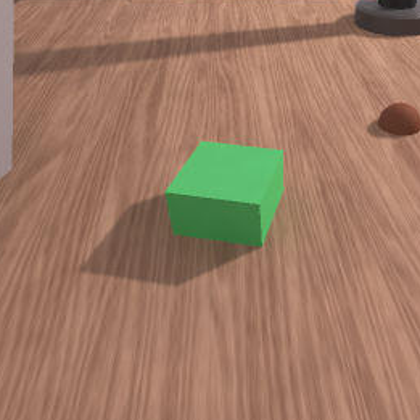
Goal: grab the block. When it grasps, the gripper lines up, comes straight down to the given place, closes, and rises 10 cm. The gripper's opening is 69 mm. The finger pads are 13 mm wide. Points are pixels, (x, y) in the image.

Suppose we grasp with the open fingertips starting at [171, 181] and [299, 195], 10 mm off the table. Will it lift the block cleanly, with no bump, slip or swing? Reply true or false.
true
